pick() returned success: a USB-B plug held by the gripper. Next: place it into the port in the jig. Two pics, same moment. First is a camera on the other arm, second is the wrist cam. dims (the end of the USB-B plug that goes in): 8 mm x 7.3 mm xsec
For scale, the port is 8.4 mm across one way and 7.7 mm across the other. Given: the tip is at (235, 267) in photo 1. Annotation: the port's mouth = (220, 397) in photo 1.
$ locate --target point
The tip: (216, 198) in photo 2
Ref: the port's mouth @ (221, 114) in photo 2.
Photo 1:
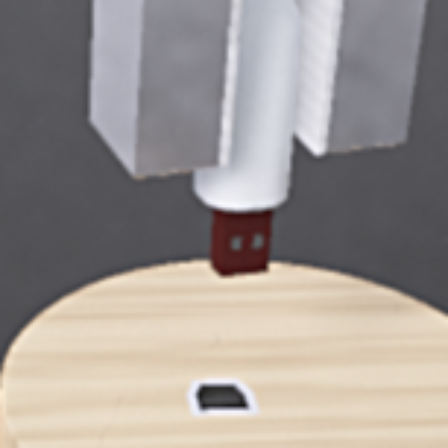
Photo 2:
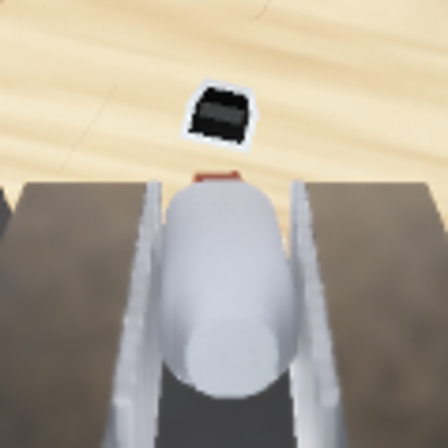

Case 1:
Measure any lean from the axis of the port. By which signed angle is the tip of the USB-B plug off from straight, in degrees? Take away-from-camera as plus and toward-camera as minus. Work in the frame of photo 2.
+5°
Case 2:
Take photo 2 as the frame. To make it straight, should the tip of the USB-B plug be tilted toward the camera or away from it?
The tip should be tilted 5° toward the camera.
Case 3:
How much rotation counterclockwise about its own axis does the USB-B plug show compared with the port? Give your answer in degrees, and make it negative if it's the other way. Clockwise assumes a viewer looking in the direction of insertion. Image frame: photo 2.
13
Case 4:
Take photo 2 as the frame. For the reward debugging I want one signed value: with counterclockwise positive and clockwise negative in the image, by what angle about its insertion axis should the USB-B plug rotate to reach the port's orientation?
-13°
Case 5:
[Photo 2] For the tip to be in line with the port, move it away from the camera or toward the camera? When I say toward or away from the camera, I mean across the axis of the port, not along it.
toward
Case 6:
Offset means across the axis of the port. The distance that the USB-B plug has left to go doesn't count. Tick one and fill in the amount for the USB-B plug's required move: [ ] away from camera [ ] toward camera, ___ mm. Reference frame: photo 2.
Toward camera, 2.5 mm
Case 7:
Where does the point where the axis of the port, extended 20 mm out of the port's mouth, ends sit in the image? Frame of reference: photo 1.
(229, 291)
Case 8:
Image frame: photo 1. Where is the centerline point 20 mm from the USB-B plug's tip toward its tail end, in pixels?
(244, 145)
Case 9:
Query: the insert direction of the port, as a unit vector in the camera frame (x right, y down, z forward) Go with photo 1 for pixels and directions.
[-0.04, 0.88, 0.48]
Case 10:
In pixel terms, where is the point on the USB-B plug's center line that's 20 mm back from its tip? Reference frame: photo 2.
(222, 254)
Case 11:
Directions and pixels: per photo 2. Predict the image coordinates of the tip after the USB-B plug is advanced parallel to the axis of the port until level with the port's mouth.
(217, 130)
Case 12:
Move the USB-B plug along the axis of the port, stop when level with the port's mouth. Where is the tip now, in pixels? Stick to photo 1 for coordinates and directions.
(223, 406)
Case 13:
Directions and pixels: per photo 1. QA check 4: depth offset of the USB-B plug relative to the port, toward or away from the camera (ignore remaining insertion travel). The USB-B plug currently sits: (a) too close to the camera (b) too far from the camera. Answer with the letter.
a
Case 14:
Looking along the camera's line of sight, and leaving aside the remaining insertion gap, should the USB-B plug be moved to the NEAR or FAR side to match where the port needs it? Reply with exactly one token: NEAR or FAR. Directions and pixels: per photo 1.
FAR
